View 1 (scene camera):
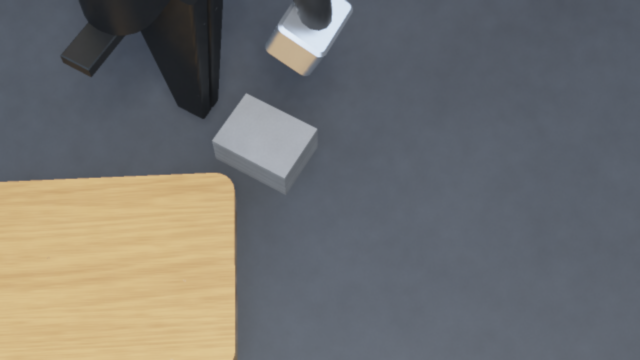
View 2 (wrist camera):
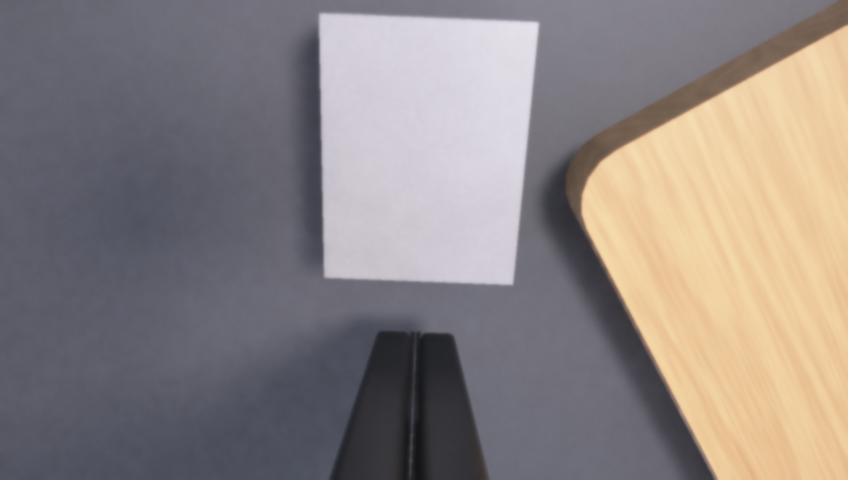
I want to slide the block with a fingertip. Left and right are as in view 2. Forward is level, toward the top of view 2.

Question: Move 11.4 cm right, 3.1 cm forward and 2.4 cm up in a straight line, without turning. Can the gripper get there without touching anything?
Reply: Yes
